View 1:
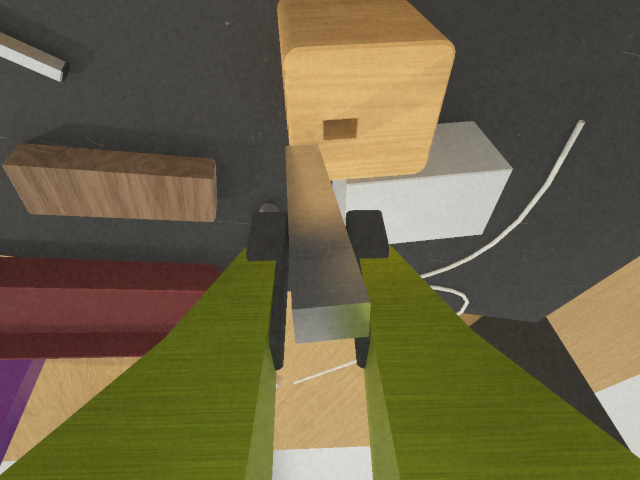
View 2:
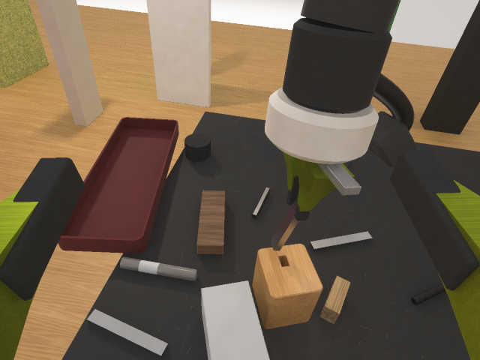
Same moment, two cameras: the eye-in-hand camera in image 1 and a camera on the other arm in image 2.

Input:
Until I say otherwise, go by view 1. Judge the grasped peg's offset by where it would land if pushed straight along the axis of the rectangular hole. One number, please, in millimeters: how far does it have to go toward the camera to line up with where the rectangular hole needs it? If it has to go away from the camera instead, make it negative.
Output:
+3 mm

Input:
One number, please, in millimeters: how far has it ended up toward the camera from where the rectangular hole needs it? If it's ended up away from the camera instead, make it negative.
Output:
-3 mm

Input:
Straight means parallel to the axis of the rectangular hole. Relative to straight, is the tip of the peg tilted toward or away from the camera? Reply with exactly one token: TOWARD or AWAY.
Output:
AWAY

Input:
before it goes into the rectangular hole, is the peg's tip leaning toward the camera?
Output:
no

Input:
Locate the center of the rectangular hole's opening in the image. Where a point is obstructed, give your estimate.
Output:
(340, 130)

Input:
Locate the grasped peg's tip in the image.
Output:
(302, 155)

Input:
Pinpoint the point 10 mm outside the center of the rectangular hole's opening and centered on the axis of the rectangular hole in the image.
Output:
(345, 146)

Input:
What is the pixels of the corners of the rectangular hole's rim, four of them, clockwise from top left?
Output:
(323, 121), (358, 118), (356, 138), (323, 140)

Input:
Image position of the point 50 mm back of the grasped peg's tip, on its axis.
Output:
(315, 229)

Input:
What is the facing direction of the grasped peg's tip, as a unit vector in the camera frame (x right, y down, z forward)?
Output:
[-0.10, -0.51, 0.85]

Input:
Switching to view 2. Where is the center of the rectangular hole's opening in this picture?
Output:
(283, 260)

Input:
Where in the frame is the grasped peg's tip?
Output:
(274, 246)

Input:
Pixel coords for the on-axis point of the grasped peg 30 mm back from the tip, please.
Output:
(288, 223)

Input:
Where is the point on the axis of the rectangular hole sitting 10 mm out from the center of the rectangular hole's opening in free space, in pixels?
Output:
(285, 254)

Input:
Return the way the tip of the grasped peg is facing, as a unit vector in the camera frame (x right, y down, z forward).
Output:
[-0.34, 0.76, 0.55]

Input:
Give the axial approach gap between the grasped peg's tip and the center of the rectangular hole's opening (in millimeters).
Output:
5 mm

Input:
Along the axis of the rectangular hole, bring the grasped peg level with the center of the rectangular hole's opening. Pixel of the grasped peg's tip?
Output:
(274, 249)

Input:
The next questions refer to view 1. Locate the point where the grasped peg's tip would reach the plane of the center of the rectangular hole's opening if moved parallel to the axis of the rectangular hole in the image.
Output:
(300, 146)

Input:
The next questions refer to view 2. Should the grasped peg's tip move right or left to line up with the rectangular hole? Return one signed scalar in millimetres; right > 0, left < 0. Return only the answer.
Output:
11
